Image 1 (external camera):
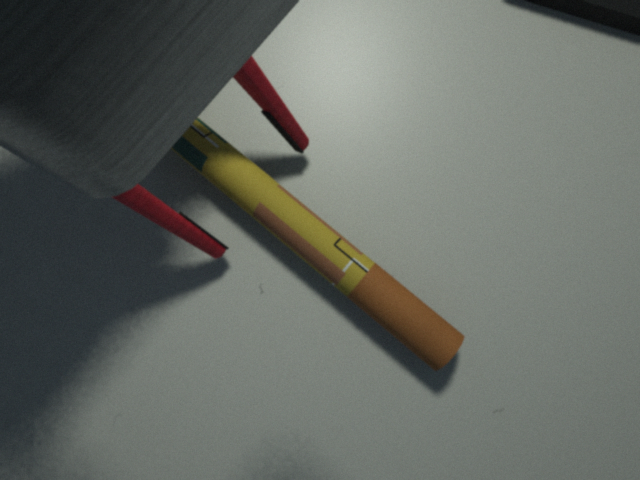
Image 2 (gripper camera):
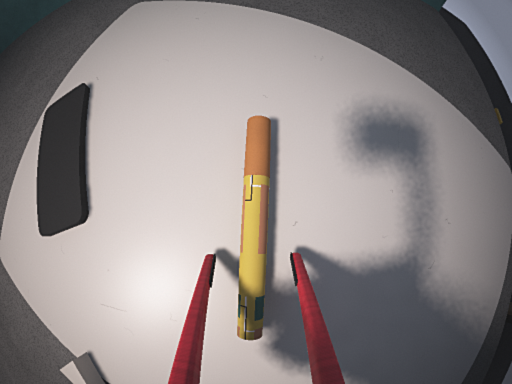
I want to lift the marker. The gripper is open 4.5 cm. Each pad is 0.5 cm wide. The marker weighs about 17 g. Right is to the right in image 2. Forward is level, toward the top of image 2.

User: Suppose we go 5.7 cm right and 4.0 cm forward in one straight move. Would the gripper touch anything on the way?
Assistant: Yes.
